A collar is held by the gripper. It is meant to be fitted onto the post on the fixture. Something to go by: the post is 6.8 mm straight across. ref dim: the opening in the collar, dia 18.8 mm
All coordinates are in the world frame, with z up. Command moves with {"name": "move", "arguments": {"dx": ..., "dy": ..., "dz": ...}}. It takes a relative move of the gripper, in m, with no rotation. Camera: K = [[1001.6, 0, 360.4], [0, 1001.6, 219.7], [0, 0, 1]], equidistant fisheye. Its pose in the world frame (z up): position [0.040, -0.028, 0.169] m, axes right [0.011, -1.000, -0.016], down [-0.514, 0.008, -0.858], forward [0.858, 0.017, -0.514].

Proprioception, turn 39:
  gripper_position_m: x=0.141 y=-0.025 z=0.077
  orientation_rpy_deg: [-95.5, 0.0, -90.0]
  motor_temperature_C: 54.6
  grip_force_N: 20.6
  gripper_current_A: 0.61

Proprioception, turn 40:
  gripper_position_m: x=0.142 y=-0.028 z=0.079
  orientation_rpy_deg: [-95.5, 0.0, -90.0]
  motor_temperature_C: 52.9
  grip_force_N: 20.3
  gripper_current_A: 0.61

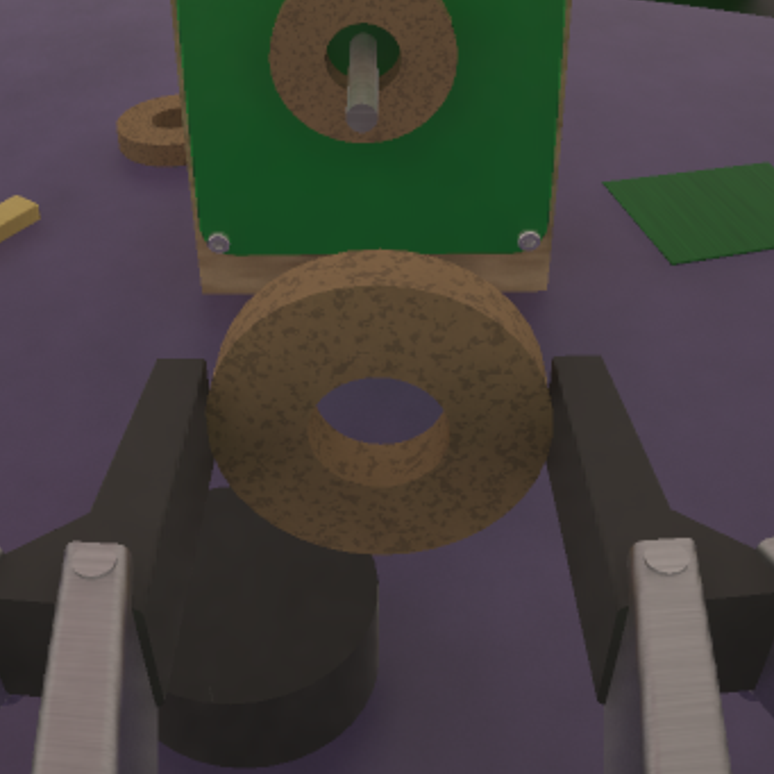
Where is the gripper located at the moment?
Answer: x=0.142 y=-0.028 z=0.079
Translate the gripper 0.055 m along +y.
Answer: {"name": "move", "arguments": {"dx": 0.000, "dy": 0.055, "dz": 0.000}}
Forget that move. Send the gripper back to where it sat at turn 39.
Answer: {"name": "move", "arguments": {"dx": -0.001, "dy": 0.003, "dz": -0.002}}
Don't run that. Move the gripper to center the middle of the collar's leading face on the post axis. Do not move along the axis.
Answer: {"name": "move", "arguments": {"dx": 0.000, "dy": 0.003, "dz": 0.001}}
